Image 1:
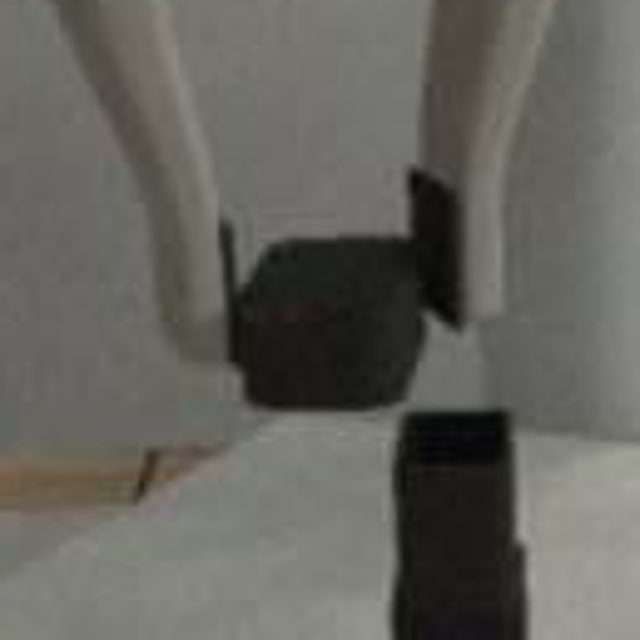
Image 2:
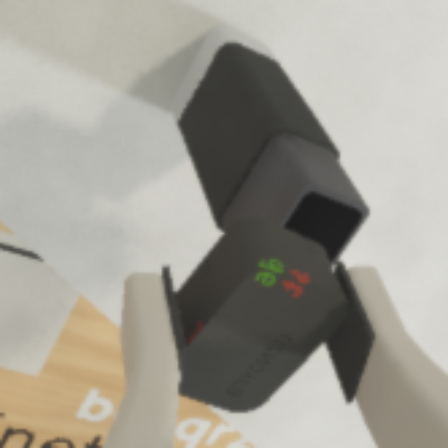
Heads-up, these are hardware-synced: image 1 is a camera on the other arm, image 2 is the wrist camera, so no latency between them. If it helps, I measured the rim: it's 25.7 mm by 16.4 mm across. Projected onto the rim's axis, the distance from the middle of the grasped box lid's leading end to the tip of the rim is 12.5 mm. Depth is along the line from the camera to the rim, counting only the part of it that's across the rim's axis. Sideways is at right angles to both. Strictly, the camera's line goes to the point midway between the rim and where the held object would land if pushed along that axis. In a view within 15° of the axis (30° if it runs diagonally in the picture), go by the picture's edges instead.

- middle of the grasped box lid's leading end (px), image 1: (338, 369)
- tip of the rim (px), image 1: (454, 438)
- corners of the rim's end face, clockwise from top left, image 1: (401, 410), (513, 407), (513, 468), (390, 471)
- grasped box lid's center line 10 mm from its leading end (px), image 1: (333, 298)
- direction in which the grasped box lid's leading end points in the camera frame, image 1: [0.06, 0.92, 0.40]
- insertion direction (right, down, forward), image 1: [0.06, 0.94, 0.35]
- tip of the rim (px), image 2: (306, 247)
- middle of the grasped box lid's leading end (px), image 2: (239, 292)
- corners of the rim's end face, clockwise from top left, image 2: (308, 180), (374, 207), (304, 307), (238, 285)
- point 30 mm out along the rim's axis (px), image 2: (356, 350)
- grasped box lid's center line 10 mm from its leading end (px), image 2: (251, 330)
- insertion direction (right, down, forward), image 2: [-0.02, -0.46, 0.89]
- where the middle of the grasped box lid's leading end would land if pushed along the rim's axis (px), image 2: (225, 251)
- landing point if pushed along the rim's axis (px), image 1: (343, 457)
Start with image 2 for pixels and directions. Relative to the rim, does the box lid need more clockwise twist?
No.
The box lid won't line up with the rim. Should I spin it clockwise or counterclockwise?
Spin it 4° counterclockwise.
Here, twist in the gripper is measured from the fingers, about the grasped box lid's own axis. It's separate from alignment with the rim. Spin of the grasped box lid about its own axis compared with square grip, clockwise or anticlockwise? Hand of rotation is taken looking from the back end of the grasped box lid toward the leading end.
clockwise
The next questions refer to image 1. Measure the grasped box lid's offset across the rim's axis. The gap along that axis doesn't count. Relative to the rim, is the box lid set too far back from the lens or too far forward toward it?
Too far forward toward the lens, 6 mm.
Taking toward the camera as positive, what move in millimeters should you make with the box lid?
-6 mm
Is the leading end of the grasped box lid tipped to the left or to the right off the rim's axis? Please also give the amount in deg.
0 degrees
